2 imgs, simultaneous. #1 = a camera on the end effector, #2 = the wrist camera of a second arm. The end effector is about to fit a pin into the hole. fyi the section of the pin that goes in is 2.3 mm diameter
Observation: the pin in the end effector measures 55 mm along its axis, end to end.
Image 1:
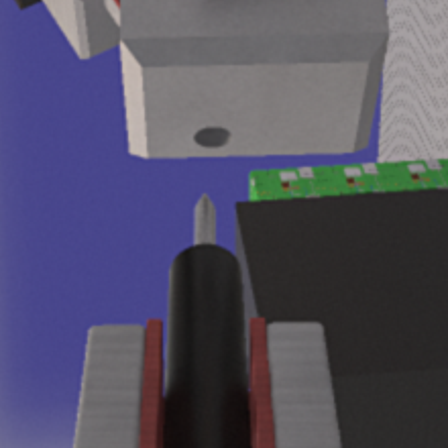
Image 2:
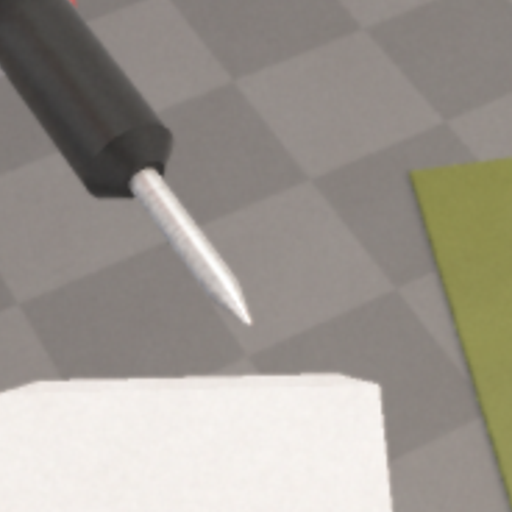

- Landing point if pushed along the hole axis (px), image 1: x=202, y=134
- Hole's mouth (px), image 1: x=212, y=137
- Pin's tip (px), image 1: x=204, y=194
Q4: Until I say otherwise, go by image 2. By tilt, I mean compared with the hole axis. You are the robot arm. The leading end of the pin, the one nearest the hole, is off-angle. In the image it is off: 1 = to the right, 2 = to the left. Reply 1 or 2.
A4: 1
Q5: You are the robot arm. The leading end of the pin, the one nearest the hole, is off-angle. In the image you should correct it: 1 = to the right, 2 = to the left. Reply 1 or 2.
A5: 2
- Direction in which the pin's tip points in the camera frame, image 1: [-0.02, -0.42, 0.91]
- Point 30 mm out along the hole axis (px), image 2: x=247, y=98
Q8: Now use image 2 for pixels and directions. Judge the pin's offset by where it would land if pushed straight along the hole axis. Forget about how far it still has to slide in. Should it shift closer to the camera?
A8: No
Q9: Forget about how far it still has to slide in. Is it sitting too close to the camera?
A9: Yes
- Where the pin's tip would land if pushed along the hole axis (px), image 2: x=256, y=430
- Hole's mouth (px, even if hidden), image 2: x=266, y=439
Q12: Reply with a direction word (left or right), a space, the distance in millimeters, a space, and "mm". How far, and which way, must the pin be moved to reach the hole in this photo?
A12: right 0.6 mm
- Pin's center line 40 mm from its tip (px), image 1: x=207, y=424
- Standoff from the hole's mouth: 8.2 mm
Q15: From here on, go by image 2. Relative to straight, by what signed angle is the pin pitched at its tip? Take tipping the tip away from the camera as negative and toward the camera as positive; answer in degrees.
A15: -3°
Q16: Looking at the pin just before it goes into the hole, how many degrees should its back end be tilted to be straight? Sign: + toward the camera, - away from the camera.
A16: -3°
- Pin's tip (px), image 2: x=250, y=326
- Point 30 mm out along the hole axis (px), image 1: x=222, y=375
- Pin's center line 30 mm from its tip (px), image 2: x=43, y=46
